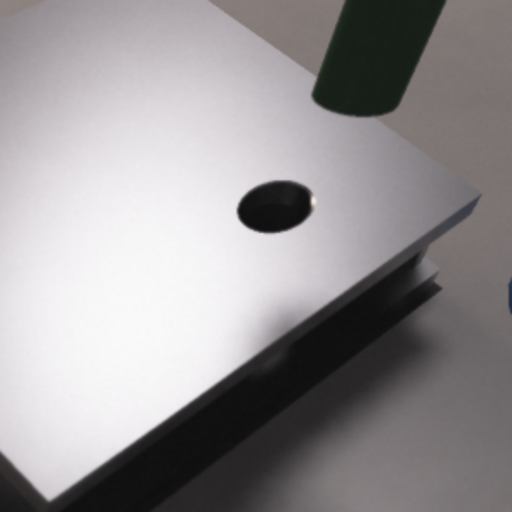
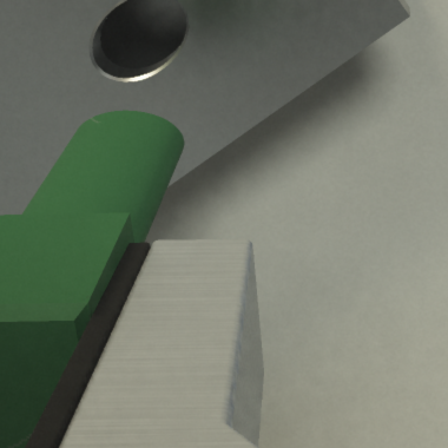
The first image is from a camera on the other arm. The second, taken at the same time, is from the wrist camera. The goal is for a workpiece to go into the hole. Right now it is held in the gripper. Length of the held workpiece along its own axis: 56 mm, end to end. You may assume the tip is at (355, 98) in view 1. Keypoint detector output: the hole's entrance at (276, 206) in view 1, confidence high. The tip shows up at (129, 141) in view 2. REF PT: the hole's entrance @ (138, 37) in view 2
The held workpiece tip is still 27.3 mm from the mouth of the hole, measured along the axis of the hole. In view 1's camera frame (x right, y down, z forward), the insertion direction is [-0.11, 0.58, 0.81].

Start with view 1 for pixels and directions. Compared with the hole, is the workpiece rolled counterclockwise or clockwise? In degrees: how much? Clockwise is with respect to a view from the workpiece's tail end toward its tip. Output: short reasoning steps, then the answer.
Across its tip, its midline runs from (312, 97) to (398, 98)
Matched to the hole, that would run from (326, 115) to (383, 81)
So it's rolled about 34° clockwise
Answer: 34° clockwise

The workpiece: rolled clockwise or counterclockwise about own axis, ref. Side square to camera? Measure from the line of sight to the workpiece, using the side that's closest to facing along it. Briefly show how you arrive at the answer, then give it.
Across its tip, its midline runs from (312, 97) to (398, 98)
Square to the camera, that would run from (312, 82) to (399, 113)
So it's rolled about 30° counterclockwise
Answer: Counterclockwise

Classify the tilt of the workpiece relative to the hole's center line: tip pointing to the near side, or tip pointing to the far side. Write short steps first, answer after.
Tip at (355, 98)
10 mm back along its center line: (378, 41)
If it were straight, that would be at (378, 39)
The difference has a component of 1.2 px to the near side
At about 4.0 px/mm, that's 1.2 / 4.0 = 0.3 mm
Its tail end leans asin(0.3 / 10) = 2° that way, so its tip points to the far side
Answer: Far side

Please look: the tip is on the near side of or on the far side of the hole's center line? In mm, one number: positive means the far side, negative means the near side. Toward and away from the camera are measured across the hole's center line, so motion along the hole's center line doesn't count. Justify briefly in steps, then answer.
View 1: tip at (355, 98), hole at (276, 206)
View 2: tip at (129, 141), hole at (138, 37)
Let g be the gap along the axis, d the offset away from view 1's camera, and s the offset to the right in view 1
s ≈ 6.1 mm
In view 1 it looks 18.4 mm out along the axis: 0.76 g + 0.65 d - 0.01 s = 18.4
In view 2 it looks 11.1 mm out along the axis: 0.34 g - 0.91 d - 0.23 s = 11.1
Solving: g = 27.3 mm, d = -3.5 mm
Answer: -3.5

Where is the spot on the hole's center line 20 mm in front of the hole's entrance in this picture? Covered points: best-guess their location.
(308, 112)

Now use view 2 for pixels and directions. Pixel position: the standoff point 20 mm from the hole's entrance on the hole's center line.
(106, 79)

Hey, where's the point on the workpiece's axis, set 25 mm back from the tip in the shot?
(80, 234)

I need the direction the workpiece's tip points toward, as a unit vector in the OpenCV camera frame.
[-0.02, -0.50, 0.86]

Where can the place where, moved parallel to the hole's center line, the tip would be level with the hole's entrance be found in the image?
(169, 76)

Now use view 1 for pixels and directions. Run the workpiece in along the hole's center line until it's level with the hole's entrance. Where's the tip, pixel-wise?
(305, 229)

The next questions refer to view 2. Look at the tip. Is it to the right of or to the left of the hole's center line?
Right

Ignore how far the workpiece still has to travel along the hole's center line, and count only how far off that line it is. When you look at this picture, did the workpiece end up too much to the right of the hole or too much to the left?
right
